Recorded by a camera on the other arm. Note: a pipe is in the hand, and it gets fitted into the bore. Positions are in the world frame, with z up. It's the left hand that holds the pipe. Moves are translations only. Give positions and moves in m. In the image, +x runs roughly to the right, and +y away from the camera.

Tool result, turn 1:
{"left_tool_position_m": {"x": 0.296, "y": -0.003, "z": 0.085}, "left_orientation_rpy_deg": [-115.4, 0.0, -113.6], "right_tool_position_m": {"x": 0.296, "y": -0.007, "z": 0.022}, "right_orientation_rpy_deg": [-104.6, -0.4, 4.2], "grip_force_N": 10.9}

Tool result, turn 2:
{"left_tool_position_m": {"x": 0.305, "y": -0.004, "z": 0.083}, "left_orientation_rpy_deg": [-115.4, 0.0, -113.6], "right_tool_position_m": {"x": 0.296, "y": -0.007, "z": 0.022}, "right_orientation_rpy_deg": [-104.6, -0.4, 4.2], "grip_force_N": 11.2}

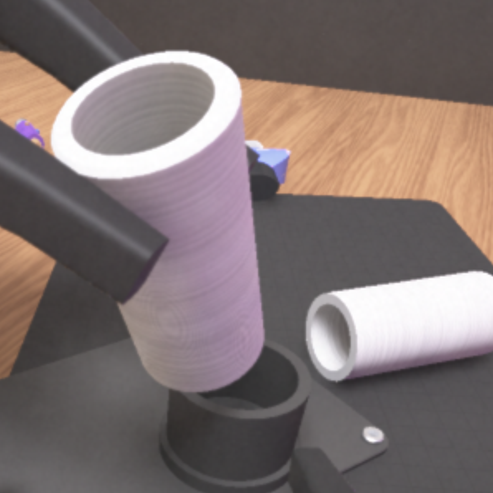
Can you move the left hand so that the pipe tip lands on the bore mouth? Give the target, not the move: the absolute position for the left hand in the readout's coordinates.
{"x": 0.318, "y": 0.005, "z": 0.067}
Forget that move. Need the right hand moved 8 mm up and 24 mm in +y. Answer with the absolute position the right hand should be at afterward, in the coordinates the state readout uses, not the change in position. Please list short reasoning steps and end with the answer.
Now at {"x": 0.296, "y": -0.007, "z": 0.022}
Move by {"x": 0.000, "y": 0.024, "z": 0.008}
x: 0.296 + 0.000 = 0.296
y: -0.007 + 0.024 = 0.017
z: 0.022 + 0.008 = 0.030
So: {"x": 0.296, "y": 0.017, "z": 0.030}
